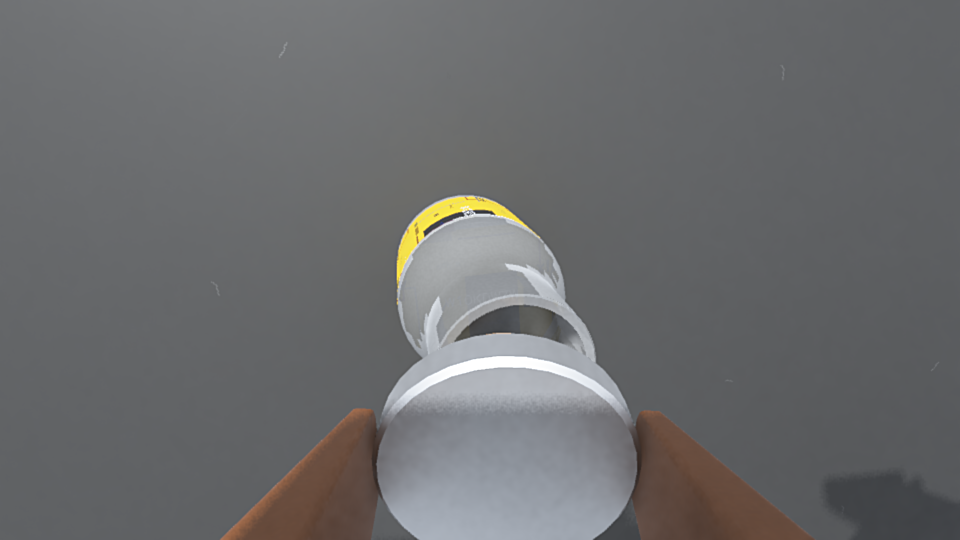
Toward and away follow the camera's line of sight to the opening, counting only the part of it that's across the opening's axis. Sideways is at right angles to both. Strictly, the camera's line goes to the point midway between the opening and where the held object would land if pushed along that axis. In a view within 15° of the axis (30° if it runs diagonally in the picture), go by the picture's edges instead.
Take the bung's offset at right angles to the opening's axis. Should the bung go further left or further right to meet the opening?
right
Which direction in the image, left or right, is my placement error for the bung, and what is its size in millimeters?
Left, 4.0 mm
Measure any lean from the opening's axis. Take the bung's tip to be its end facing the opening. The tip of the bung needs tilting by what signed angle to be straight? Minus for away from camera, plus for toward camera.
-3°
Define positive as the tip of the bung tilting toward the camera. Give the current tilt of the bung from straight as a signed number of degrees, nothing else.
3
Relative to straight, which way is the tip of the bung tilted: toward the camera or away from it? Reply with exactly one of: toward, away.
toward
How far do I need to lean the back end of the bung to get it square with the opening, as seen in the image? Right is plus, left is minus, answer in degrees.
11°
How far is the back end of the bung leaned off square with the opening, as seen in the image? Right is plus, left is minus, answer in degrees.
-11°
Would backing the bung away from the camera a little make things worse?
No
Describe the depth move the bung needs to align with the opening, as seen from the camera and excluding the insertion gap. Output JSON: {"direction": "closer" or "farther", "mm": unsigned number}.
{"direction": "farther", "mm": 2.8}
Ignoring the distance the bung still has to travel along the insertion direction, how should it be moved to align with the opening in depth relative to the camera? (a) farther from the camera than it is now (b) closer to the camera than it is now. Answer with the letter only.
a
